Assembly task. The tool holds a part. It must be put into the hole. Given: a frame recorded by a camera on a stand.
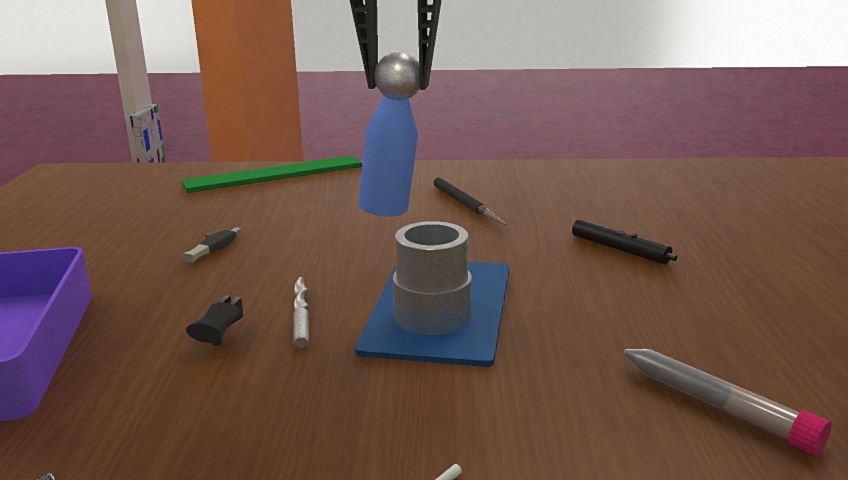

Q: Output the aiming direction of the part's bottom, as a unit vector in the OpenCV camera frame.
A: [-0.13, 0.88, 0.45]
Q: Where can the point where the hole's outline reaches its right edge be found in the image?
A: (459, 233)
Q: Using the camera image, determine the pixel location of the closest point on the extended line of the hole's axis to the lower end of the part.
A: (431, 206)
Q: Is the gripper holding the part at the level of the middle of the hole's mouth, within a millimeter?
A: No
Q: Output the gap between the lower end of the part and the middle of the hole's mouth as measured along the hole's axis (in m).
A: 0.017 m
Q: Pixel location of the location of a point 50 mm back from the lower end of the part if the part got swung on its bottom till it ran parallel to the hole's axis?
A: (380, 116)
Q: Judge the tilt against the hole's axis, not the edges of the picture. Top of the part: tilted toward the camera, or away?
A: Toward
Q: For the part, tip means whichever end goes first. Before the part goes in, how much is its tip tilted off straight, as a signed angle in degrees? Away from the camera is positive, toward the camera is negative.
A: +4°
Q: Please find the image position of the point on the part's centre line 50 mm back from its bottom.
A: (393, 119)
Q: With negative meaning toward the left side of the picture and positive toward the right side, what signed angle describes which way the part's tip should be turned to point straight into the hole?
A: +8°
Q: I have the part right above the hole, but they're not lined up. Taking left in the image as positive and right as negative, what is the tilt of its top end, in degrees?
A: -8°
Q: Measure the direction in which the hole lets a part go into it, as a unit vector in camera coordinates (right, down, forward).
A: [0.01, 0.92, 0.39]
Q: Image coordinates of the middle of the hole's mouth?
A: (431, 234)
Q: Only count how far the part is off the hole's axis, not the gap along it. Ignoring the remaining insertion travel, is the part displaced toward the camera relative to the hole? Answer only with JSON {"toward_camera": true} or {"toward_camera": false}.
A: {"toward_camera": false}
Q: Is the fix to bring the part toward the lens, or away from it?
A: Toward the lens, 3 mm.
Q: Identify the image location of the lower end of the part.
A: (383, 205)
